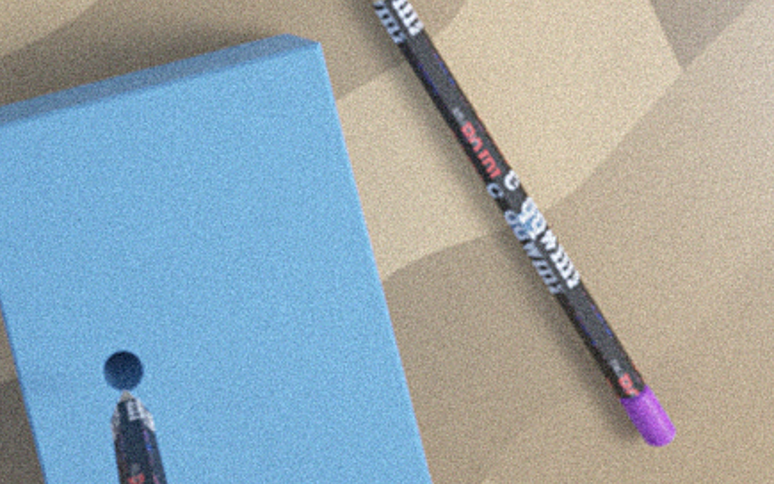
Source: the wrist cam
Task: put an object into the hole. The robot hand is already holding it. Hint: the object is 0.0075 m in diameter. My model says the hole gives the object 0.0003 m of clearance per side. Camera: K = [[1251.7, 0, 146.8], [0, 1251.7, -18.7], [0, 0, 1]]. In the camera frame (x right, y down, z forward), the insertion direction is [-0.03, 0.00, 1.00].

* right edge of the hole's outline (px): (143, 370)
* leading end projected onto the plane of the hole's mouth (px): (124, 379)
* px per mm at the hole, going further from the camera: 5.0
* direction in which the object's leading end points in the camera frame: [-0.08, 0.00, 1.00]
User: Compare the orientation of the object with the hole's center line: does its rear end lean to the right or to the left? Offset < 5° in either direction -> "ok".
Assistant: ok
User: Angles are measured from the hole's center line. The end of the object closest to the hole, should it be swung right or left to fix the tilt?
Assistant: It should be swung right.
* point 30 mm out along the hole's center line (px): (125, 424)
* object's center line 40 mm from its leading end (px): (140, 471)
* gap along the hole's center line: 7 mm
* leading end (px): (125, 391)
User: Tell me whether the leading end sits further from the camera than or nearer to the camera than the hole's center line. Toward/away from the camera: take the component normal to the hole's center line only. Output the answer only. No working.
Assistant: further
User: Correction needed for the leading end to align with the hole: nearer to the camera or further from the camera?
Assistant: nearer
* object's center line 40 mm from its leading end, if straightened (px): (128, 472)
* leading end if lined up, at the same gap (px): (123, 382)
